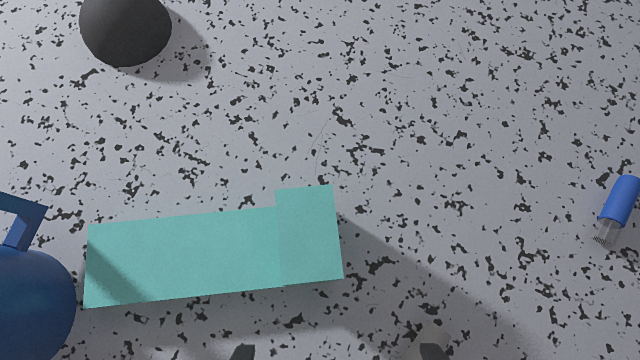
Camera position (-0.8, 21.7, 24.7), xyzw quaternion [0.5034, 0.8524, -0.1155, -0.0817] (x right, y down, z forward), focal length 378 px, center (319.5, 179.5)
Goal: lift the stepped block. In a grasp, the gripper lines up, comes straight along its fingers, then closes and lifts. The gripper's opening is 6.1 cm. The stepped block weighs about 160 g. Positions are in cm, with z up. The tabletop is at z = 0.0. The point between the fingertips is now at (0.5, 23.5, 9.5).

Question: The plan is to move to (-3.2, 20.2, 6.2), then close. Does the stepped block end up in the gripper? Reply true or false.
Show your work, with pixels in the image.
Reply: Open fingertips: (246, 230) and (370, 230)
Their height above the table: 6.2 cm
Way in: clear.
Between the pads: nothing. They close 0.6 cm short of it.
Answer: false

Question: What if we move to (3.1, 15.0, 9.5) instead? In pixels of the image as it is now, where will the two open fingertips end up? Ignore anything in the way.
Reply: (25, 295) and (188, 294)

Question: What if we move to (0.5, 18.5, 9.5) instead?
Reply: (142, 279) and (301, 279)

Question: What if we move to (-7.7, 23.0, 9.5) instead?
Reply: (345, 156) and (486, 157)

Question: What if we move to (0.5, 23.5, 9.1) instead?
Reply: (256, 346) and (416, 345)

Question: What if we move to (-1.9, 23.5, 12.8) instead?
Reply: (282, 287) and (481, 286)
